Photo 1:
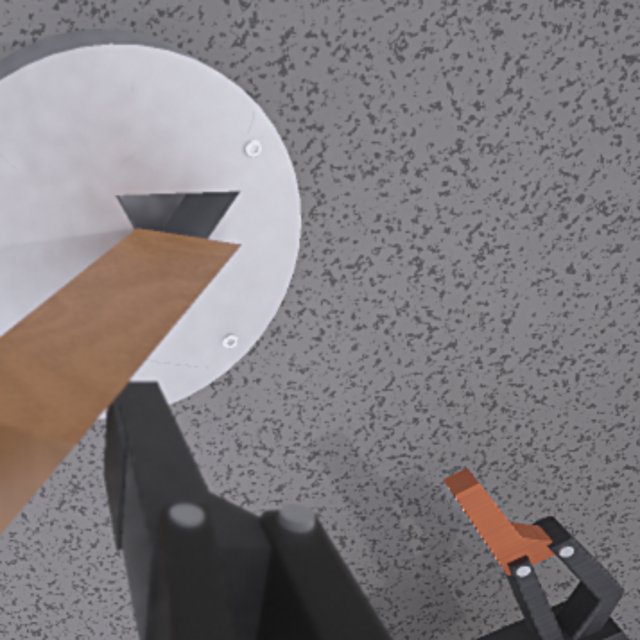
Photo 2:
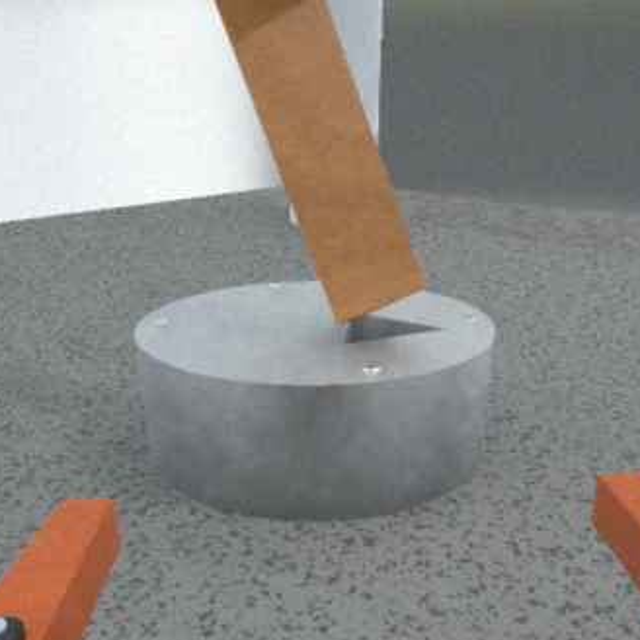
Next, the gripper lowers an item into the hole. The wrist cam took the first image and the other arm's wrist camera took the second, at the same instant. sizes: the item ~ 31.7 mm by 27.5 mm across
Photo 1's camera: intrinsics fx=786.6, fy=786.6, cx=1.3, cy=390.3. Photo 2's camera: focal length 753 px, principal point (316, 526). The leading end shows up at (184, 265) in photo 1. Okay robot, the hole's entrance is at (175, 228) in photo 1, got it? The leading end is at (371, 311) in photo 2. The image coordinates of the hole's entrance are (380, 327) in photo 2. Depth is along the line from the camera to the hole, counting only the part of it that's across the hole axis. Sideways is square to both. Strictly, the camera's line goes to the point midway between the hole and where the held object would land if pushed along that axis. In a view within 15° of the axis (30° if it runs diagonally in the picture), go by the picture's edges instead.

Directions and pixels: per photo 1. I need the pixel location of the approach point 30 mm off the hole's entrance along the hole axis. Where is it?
(196, 263)
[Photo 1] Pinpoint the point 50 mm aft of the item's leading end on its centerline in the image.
(125, 327)
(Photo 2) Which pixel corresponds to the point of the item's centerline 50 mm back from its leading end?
(312, 151)
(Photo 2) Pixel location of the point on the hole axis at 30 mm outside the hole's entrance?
(384, 231)
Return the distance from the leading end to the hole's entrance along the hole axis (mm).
7.7 mm
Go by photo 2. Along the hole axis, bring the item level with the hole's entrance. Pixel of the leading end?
(370, 335)
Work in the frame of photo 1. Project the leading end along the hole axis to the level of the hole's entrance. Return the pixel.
(179, 256)
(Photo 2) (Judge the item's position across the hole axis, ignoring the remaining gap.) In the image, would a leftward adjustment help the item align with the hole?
No
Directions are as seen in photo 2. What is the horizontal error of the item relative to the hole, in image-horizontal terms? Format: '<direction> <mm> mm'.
left 3.2 mm
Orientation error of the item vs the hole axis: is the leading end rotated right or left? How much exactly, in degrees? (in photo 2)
Right, 23 deg
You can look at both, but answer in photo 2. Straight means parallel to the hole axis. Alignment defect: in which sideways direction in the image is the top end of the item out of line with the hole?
Left
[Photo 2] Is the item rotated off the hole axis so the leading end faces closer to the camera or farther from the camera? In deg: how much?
Closer, 17 deg
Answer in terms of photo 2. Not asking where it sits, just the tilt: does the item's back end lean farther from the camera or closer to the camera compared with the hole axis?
Farther
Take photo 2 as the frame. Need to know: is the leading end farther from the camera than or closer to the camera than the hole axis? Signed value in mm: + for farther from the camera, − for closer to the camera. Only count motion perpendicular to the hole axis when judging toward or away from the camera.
-8.8
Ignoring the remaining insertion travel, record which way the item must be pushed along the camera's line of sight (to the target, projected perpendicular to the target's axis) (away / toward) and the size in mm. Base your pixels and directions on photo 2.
Away, 8.8 mm
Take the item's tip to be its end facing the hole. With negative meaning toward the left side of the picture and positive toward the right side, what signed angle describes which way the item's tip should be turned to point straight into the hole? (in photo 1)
-23°
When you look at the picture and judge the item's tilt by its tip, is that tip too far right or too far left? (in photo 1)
The tip is too far right.
